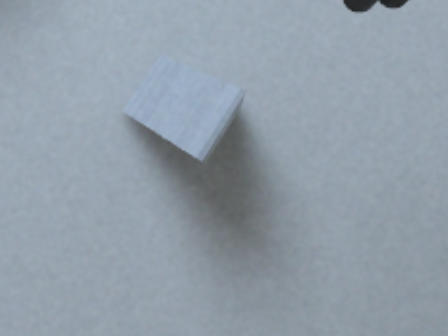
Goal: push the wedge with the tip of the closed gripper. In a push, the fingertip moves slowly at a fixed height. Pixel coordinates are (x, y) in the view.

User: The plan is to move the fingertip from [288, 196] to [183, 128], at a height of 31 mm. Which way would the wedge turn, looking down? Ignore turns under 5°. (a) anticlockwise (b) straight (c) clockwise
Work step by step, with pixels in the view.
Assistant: In the view, it goes mostly left.
The center of mass is at [192, 112].
The push's line passes below the center of mass.
Pushing left, below the center of mass, turns it clockwise.
Answer: c
